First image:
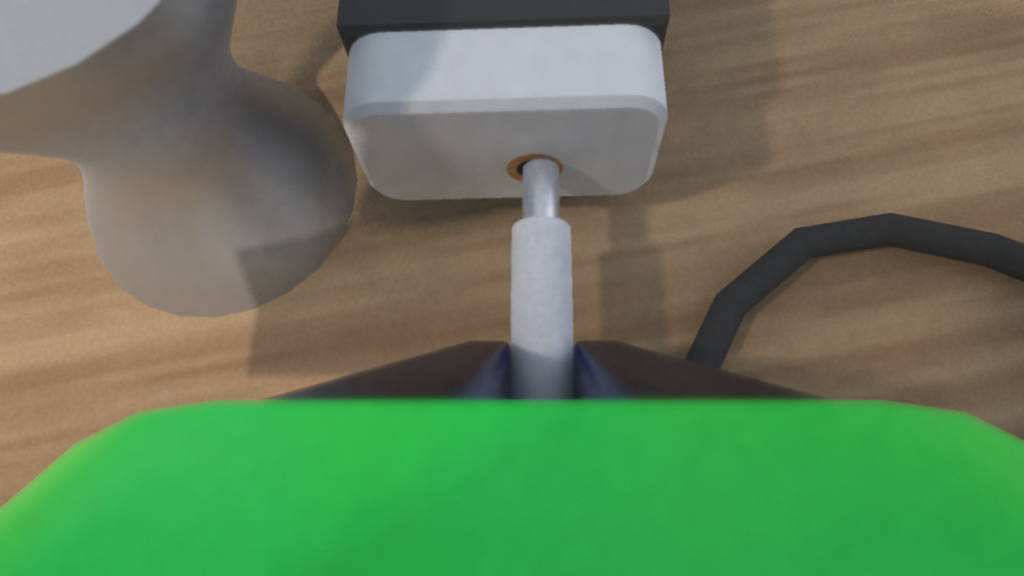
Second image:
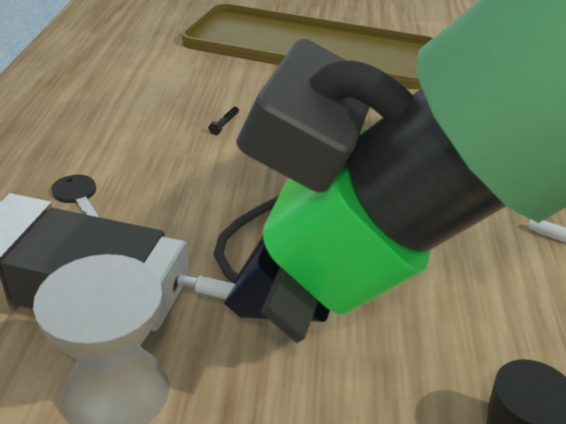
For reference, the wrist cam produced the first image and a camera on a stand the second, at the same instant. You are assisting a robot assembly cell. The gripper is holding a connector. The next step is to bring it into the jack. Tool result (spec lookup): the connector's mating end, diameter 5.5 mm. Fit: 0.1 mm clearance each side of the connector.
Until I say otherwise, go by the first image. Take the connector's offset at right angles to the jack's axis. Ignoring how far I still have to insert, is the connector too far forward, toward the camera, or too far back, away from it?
It's too far forward.
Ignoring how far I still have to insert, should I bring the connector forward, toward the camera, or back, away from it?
I should bring it back.
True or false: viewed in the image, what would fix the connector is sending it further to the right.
False
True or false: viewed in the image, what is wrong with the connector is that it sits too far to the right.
True
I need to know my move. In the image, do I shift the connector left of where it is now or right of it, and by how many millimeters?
Left of it, 1.0 mm
